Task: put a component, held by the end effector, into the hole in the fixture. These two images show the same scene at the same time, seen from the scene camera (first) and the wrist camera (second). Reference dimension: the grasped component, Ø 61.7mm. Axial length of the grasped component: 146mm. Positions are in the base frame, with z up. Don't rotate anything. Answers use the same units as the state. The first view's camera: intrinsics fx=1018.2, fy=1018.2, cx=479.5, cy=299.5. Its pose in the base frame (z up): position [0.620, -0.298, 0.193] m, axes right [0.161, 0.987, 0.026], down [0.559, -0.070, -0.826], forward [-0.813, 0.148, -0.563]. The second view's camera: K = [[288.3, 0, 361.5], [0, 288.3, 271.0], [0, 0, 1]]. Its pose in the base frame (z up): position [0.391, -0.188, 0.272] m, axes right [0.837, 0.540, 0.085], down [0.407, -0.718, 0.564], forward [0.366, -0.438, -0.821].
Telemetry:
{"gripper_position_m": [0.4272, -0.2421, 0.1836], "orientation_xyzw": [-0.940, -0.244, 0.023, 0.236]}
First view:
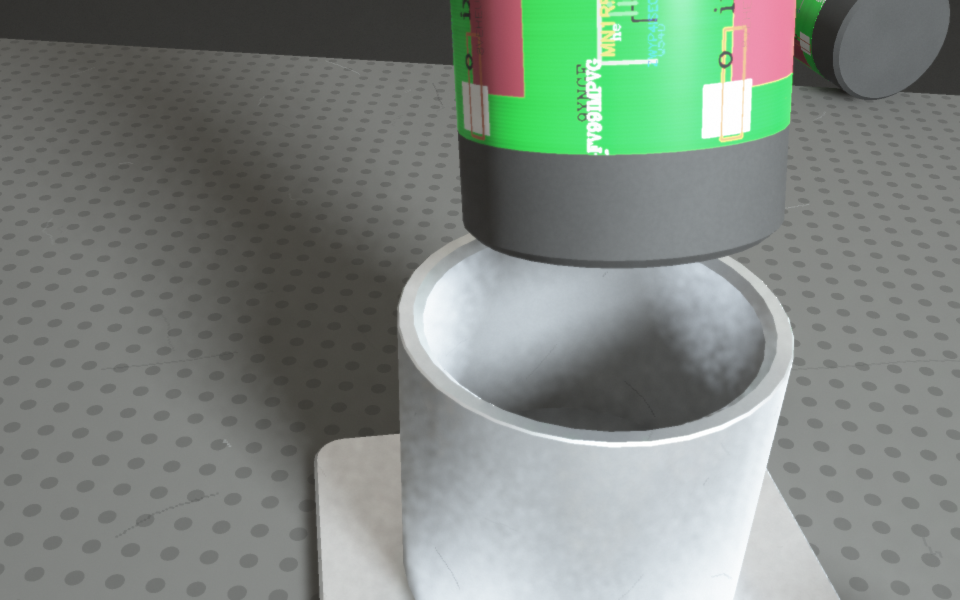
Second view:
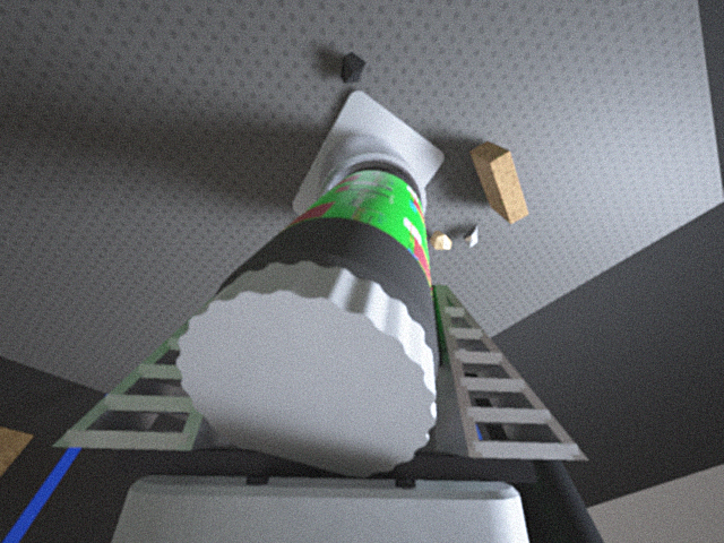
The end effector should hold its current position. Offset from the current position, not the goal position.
[0.0000, 0.0000, 0.0000]
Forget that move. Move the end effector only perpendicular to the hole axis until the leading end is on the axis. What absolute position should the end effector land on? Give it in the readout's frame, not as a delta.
[0.4297, -0.2464, 0.1836]
